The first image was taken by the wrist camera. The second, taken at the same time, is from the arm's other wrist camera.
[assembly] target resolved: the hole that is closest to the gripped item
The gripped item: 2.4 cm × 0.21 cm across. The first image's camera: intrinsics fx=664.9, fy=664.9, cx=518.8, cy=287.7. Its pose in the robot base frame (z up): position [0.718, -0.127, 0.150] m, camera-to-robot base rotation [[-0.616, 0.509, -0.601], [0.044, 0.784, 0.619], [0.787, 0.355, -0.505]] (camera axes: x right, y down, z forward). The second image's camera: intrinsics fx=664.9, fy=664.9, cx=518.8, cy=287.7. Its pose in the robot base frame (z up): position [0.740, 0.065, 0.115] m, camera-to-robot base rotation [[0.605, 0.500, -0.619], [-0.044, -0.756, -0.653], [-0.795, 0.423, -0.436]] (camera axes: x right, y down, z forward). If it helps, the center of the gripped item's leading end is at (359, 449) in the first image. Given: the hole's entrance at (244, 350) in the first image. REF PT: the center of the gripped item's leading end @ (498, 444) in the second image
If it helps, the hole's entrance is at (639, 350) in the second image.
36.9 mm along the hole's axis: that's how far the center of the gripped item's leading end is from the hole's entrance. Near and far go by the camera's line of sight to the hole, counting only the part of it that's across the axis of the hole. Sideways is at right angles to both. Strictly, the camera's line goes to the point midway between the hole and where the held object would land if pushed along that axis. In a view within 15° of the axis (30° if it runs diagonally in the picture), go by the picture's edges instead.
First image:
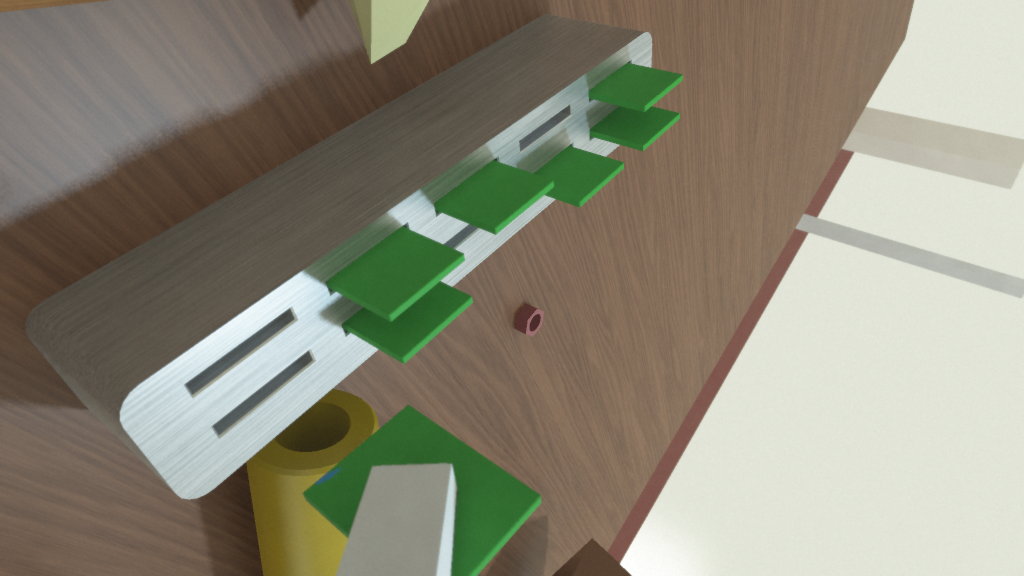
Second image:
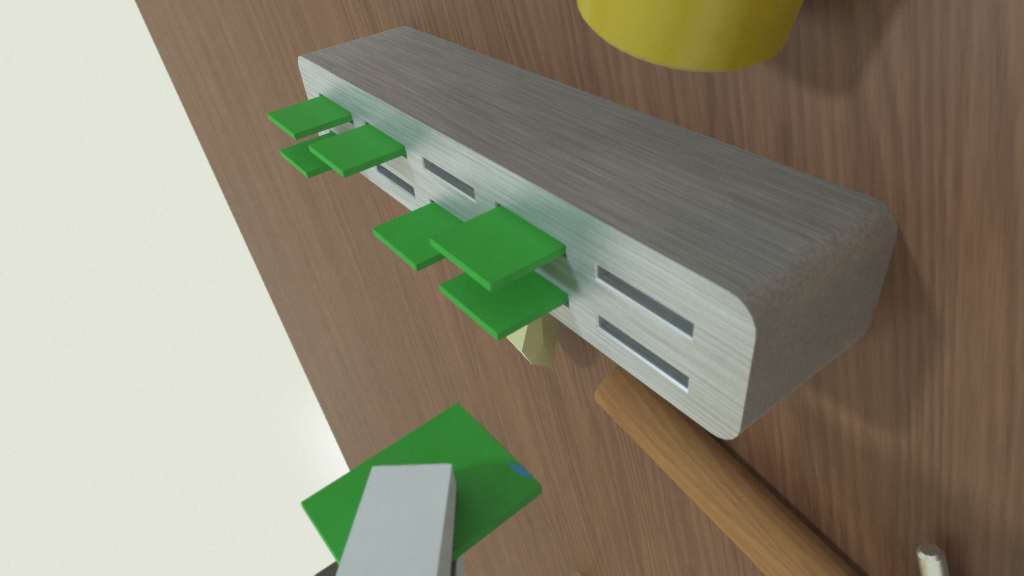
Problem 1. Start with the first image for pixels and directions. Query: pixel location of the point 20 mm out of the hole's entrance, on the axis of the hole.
(305, 392)
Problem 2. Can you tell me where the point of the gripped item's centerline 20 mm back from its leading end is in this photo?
(437, 510)
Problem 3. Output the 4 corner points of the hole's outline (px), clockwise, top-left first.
(186, 384), (291, 308), (296, 319), (193, 396)
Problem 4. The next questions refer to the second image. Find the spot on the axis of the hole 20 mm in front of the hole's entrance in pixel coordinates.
(564, 399)
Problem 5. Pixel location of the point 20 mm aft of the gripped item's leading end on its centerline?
(401, 512)
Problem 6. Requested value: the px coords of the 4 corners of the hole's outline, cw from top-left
(597, 315), (687, 377), (686, 390), (597, 327)
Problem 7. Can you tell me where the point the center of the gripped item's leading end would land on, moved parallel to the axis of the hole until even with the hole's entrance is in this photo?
(647, 347)
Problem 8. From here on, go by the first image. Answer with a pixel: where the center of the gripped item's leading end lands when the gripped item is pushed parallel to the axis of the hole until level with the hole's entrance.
(239, 363)
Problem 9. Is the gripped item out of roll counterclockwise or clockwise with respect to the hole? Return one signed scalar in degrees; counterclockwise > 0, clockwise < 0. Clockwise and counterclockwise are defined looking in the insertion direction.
-2.7
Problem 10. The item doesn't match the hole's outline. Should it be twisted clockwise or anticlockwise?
anticlockwise
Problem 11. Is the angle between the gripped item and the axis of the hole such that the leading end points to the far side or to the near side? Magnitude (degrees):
Far side, 0.8°
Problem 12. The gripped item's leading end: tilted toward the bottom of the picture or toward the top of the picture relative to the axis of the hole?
Up
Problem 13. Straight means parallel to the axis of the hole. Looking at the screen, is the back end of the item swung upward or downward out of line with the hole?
downward
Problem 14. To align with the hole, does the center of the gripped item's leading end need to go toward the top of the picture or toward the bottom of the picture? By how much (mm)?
Up, 3 mm
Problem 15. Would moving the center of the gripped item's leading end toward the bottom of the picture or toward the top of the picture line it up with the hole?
Up
